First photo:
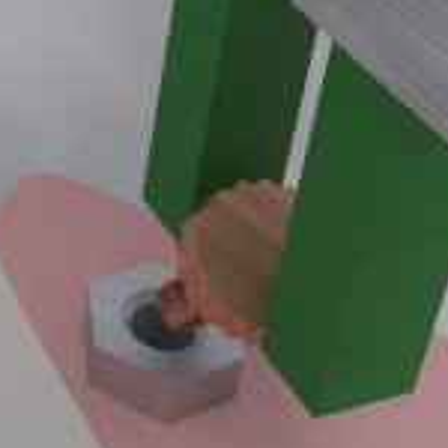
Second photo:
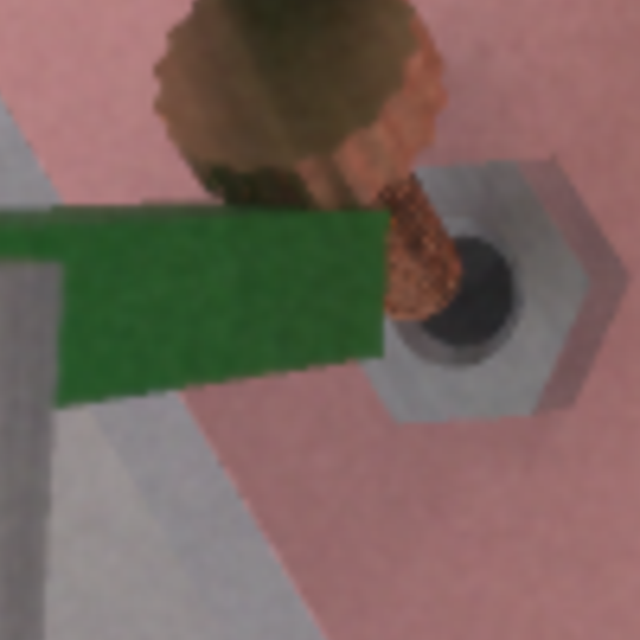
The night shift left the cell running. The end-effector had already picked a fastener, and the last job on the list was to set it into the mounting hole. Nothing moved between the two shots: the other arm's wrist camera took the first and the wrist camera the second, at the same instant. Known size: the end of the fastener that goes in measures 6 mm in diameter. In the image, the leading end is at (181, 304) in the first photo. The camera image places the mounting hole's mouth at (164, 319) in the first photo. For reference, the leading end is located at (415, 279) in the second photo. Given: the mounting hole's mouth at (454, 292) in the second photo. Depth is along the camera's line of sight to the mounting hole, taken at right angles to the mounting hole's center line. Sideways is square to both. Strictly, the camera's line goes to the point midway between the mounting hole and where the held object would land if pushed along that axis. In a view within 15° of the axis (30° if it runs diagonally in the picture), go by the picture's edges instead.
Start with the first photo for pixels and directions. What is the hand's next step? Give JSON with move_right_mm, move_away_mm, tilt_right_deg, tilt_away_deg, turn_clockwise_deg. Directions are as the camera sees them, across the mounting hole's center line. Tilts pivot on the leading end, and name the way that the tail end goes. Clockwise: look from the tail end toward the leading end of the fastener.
{"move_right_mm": -1.5, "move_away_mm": -0.1, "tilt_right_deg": -17, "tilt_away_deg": 29, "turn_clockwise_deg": 0}
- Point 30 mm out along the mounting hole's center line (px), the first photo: (205, 97)
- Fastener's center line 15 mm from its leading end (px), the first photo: (238, 274)
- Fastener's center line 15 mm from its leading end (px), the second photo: (333, 139)
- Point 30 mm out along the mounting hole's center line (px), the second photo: (190, 322)
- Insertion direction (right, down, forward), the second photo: [0.25, 0.03, 0.97]
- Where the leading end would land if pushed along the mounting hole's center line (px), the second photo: (435, 277)
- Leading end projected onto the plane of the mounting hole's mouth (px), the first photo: (178, 322)
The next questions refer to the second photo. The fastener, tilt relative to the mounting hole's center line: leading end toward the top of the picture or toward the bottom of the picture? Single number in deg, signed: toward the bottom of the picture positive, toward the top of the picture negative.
32
